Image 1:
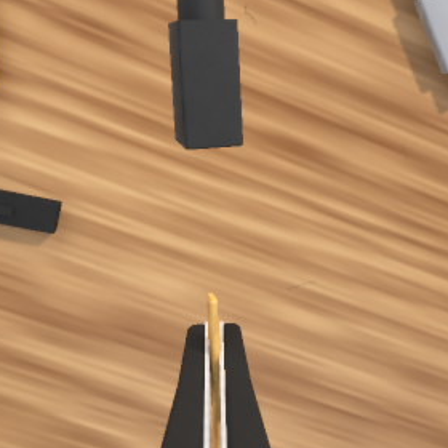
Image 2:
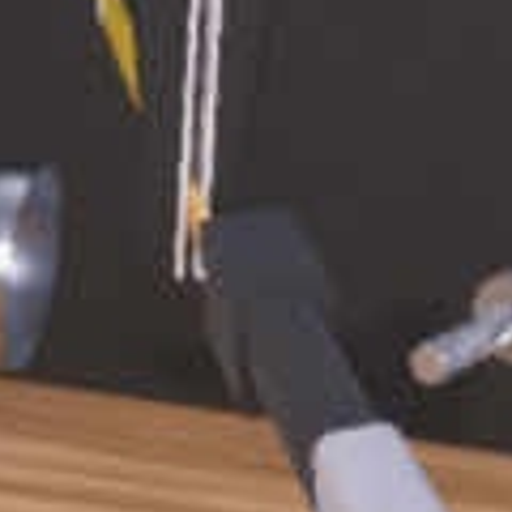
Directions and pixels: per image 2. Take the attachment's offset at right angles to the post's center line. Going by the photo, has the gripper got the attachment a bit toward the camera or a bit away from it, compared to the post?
A bit toward the camera, 7 mm.
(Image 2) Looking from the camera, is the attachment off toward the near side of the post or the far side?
Near side
